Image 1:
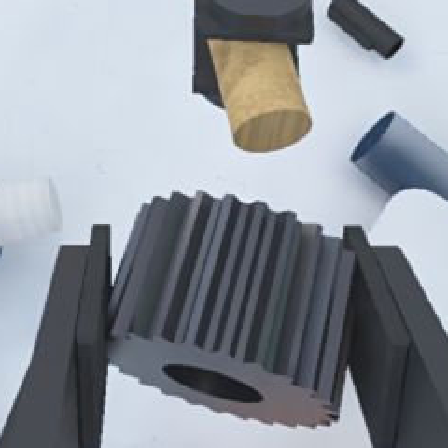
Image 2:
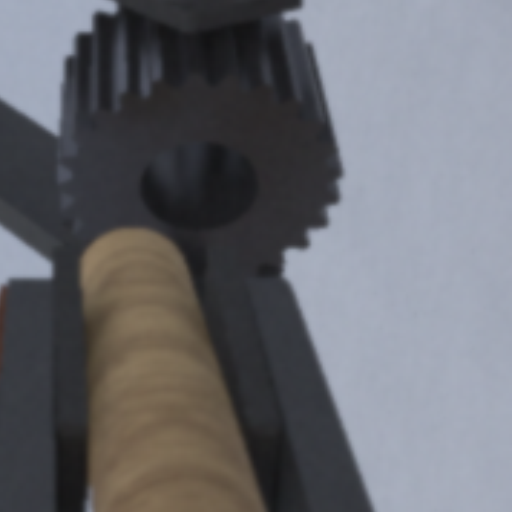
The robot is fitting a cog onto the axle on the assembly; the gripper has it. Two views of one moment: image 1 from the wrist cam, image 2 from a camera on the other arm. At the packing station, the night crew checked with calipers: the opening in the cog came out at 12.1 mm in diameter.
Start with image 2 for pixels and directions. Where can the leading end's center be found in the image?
(199, 187)
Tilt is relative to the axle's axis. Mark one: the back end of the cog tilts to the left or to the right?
right
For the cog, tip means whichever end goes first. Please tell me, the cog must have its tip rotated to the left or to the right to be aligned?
To the right.
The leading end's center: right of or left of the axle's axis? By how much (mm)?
9 mm right
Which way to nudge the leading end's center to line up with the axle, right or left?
left
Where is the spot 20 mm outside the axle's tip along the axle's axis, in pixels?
(119, 213)
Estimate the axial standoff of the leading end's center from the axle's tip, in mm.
12
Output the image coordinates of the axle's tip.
(132, 282)
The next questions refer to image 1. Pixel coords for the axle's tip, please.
(272, 132)
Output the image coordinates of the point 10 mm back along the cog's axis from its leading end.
(227, 324)
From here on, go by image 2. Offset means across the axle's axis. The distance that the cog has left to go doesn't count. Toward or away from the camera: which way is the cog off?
Toward the camera
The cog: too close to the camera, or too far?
Too close
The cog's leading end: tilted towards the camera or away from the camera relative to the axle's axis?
away
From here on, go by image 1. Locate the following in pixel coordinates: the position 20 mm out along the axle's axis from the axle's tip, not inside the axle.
(314, 280)
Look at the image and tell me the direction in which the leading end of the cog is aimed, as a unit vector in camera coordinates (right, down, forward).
[0.28, -0.80, 0.53]
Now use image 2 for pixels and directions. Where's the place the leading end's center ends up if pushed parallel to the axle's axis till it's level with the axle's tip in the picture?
(215, 225)
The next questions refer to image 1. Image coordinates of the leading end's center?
(246, 248)
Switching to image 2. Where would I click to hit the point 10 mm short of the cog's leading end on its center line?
(192, 124)
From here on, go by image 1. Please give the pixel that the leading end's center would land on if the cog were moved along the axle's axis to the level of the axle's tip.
(226, 166)
